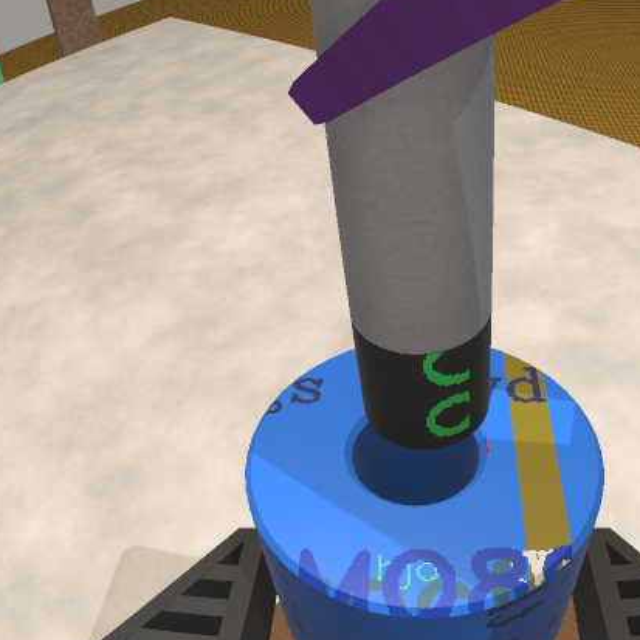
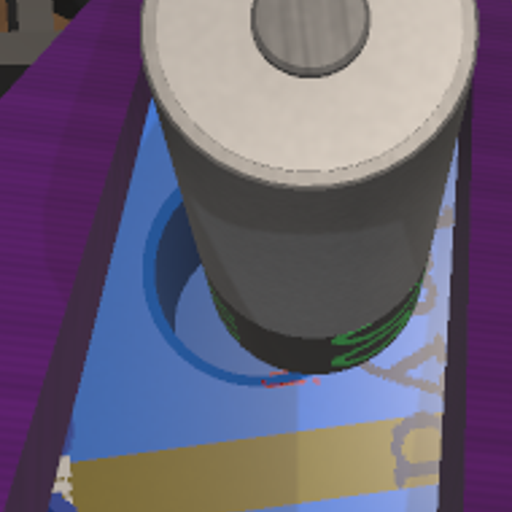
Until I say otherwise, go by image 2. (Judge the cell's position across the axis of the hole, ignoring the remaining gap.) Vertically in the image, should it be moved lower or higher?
Higher
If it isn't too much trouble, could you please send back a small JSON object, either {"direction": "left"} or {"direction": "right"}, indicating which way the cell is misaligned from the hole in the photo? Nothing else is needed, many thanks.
{"direction": "right"}
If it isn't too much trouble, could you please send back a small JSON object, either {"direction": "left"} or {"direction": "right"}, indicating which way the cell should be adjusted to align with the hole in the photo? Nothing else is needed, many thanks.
{"direction": "left"}
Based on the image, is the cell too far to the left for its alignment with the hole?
No
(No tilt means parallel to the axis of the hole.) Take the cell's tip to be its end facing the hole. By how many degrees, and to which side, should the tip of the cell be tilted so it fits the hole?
2° to the left
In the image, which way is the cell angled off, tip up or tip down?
Tip down
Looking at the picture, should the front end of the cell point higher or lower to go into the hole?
higher
